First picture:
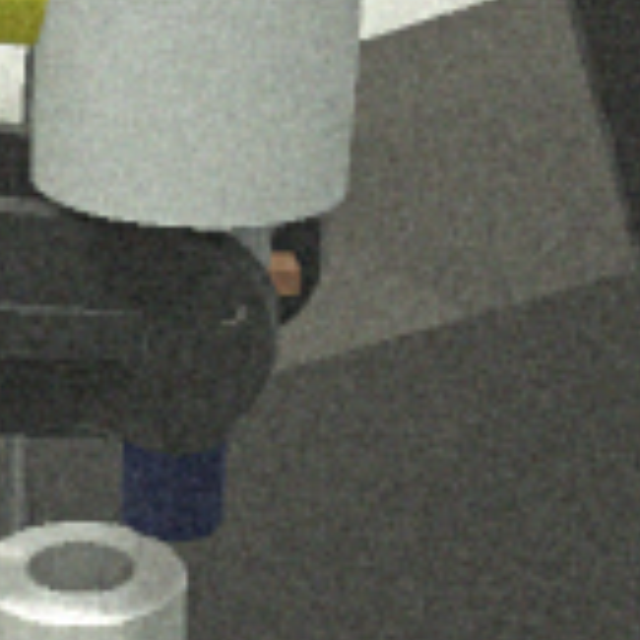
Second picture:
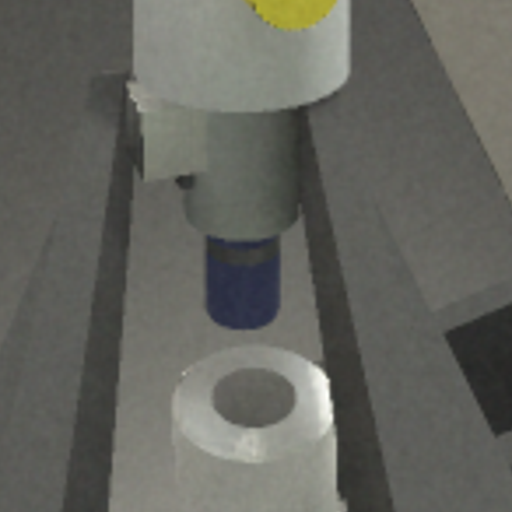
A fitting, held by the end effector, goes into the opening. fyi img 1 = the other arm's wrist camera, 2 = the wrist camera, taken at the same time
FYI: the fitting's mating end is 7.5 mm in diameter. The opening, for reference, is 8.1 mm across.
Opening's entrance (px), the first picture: (80, 567)
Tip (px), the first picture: (171, 517)
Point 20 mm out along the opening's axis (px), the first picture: (80, 309)
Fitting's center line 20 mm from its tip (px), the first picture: (184, 254)
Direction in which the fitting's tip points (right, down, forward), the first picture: [-0.03, 0.94, 0.34]
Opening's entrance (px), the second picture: (253, 396)
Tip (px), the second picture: (242, 308)
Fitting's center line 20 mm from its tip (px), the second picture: (241, 117)
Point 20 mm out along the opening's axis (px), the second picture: (247, 201)
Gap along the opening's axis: 4.6 mm
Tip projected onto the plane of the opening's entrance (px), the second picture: (244, 350)
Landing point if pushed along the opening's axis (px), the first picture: (170, 575)
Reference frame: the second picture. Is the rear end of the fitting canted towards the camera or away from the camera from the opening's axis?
Away
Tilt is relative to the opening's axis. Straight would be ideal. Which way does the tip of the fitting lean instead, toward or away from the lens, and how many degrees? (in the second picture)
Toward the lens, 2°
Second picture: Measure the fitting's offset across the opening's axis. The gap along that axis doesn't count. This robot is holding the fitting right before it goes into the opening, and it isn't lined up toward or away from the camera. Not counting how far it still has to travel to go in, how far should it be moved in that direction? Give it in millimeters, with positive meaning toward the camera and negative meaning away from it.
+6.6 mm
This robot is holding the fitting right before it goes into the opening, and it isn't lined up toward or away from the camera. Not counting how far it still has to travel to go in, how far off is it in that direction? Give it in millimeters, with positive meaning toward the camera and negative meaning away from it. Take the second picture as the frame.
-6.6 mm
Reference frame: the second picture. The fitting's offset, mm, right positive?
-0.8 mm
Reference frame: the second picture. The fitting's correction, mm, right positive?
0.8 mm
